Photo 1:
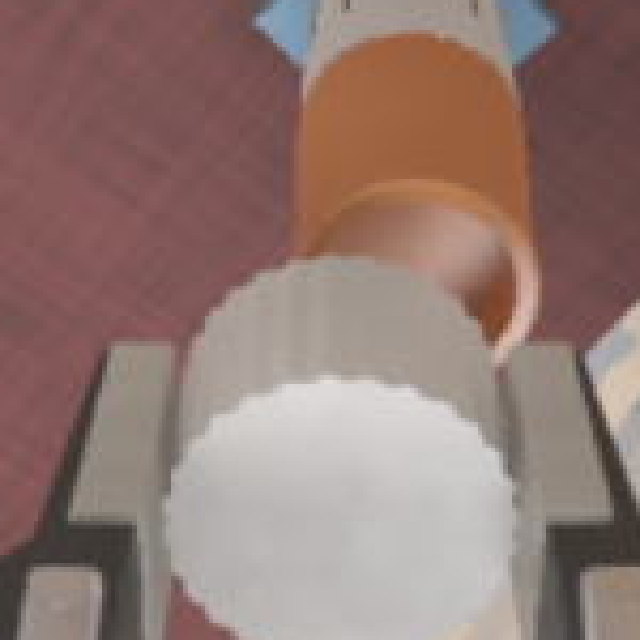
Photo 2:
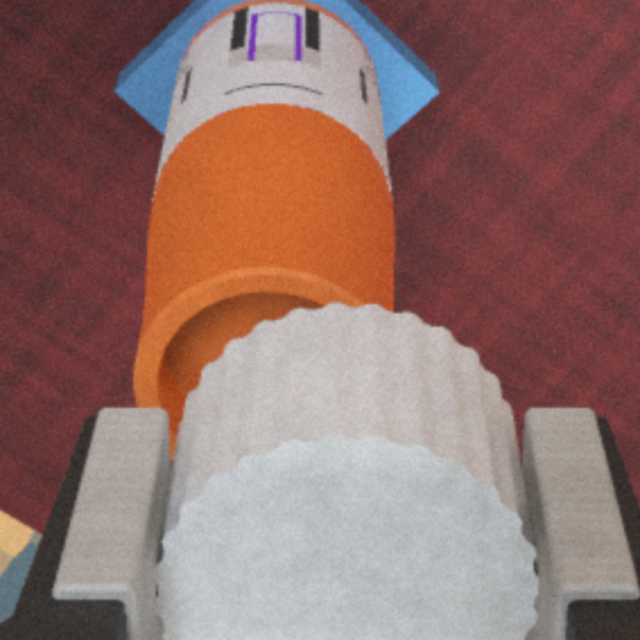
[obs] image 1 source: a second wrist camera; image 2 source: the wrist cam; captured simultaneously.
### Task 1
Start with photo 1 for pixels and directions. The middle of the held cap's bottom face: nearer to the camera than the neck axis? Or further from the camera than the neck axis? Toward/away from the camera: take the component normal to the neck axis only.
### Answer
Further
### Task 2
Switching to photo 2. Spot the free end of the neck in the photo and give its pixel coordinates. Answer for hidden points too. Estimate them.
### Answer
(266, 386)
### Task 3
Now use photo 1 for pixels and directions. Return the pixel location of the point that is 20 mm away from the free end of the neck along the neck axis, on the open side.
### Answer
(419, 376)
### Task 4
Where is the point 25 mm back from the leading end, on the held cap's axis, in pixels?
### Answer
(340, 521)
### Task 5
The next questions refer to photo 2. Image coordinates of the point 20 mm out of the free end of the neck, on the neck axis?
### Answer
(263, 478)
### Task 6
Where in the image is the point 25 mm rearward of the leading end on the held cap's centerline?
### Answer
(347, 589)
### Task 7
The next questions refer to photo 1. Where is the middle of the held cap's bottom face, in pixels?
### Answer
(340, 390)
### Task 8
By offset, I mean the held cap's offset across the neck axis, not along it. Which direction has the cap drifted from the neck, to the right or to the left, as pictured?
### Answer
It has drifted to the left.
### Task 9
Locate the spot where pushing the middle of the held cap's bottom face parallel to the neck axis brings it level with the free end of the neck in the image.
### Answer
(344, 311)
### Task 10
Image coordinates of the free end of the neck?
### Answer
(416, 292)
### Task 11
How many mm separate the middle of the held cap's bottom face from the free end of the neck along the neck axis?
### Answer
19 mm
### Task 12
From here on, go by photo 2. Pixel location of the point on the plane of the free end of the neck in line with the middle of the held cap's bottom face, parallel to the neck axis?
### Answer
(343, 365)
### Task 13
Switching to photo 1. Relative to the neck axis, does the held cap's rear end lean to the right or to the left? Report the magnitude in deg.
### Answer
Right, 1.5 degrees
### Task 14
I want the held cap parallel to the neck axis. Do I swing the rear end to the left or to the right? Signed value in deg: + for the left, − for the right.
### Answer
1.5
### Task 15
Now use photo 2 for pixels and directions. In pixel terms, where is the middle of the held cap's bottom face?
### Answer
(347, 449)
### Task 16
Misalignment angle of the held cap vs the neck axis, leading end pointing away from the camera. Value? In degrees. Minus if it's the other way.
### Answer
-0.1
